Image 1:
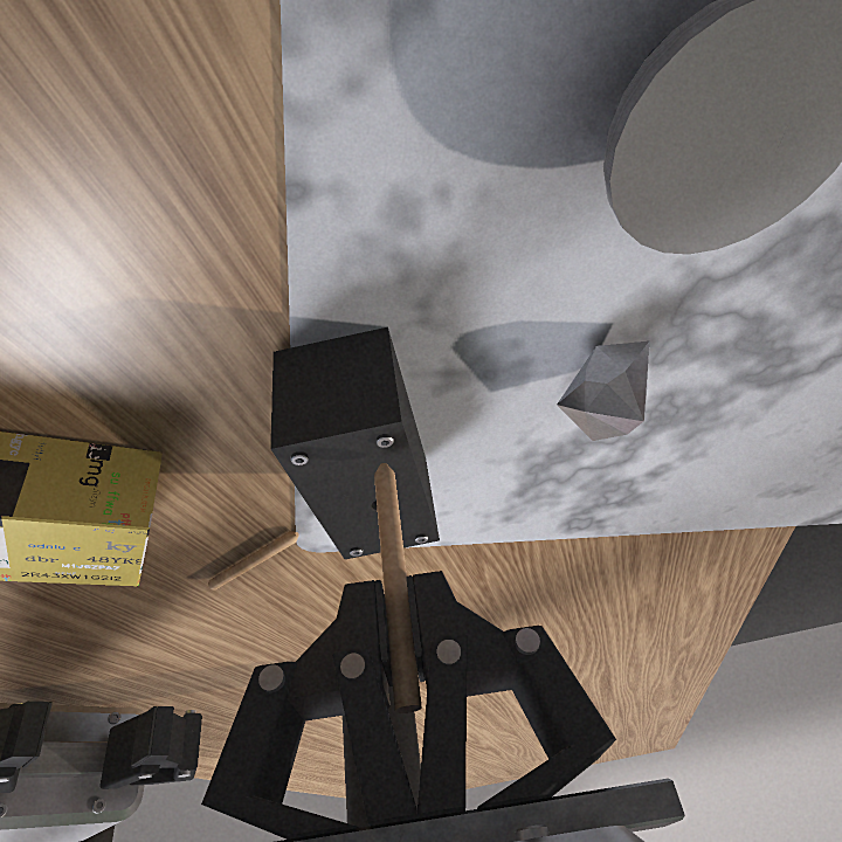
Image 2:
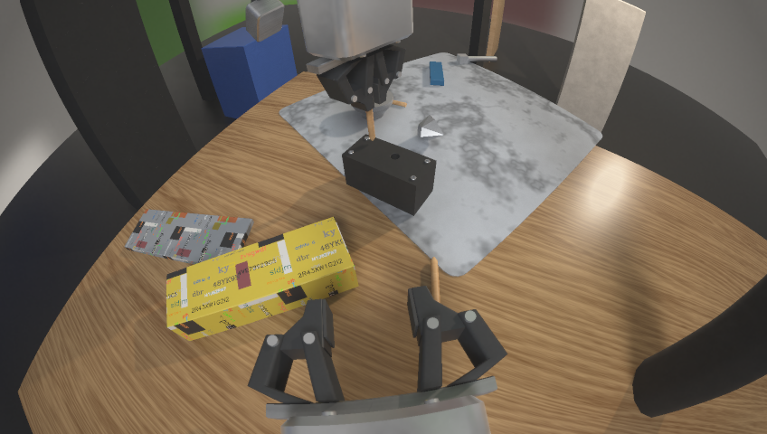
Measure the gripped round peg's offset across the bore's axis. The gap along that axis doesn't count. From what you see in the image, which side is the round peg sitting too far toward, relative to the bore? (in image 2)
The left
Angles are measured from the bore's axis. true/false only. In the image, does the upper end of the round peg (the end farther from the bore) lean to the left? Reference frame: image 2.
true
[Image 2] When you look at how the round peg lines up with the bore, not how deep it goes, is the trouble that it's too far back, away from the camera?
Yes
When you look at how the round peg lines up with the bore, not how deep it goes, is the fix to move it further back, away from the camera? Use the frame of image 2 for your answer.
No
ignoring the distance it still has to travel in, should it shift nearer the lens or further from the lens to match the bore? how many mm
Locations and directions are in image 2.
nearer the lens, 18.6 mm
